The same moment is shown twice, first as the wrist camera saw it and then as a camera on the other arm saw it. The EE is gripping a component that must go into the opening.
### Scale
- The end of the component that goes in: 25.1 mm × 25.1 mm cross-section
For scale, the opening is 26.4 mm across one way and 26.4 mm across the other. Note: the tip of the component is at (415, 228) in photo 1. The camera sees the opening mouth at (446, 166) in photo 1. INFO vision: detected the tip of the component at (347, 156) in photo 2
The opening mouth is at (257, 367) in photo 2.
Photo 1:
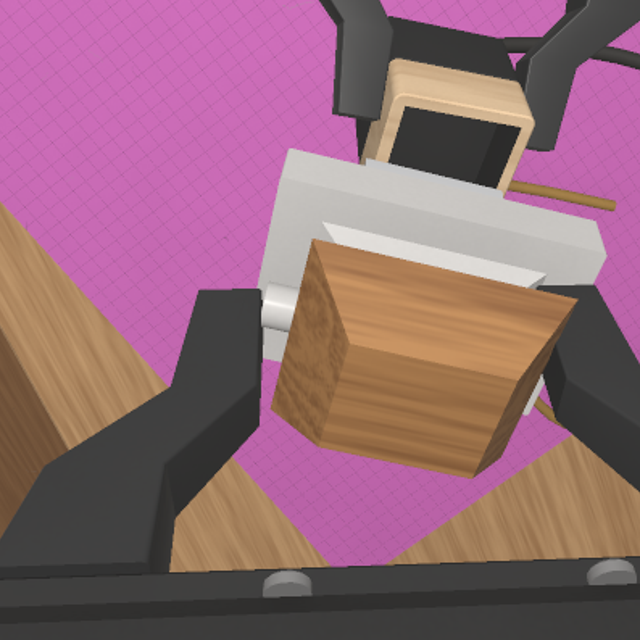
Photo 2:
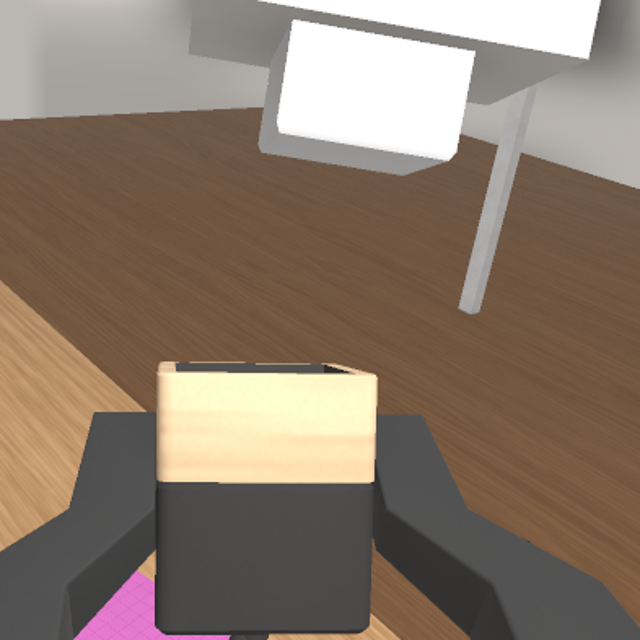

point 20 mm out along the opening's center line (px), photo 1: (458, 222)
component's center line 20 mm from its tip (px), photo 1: (415, 292)
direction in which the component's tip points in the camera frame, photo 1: [0.05, -0.56, 0.83]
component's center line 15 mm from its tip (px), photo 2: (364, 53)
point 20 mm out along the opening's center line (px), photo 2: (260, 241)
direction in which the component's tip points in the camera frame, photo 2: [-0.15, 0.98, 0.15]
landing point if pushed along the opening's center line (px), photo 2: (341, 371)
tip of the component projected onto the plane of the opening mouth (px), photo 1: (400, 134)
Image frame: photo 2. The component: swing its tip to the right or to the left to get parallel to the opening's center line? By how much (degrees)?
8° right
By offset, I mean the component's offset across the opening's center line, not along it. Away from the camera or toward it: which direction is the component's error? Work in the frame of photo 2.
Toward the camera.
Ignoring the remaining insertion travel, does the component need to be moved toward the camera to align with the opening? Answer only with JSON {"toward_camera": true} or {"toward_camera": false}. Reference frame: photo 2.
{"toward_camera": false}
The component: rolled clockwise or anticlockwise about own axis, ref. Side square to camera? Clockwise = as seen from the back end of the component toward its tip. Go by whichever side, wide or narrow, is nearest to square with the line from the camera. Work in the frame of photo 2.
anticlockwise
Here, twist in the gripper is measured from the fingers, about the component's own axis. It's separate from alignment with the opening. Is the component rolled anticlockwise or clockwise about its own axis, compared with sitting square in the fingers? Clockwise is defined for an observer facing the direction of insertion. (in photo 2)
clockwise
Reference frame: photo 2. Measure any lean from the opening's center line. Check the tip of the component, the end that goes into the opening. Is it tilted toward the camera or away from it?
Away from it
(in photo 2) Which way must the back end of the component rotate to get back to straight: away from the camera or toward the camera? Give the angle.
Away from the camera, 3°
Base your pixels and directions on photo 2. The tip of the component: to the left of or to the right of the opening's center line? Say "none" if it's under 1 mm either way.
right
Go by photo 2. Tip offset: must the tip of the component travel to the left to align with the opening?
yes
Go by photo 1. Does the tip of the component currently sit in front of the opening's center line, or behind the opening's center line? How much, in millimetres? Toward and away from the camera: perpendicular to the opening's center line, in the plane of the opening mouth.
10.8 mm in front
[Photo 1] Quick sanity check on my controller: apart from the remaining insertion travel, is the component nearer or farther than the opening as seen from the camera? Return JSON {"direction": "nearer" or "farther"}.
{"direction": "nearer"}
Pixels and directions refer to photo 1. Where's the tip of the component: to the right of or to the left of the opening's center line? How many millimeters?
8.4 mm left
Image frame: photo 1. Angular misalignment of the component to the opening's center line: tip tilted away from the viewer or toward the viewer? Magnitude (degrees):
7° away
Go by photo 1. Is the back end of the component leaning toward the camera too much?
Yes
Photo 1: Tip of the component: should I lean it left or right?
Left.
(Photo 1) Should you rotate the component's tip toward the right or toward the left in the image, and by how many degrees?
Toward the left, 5°
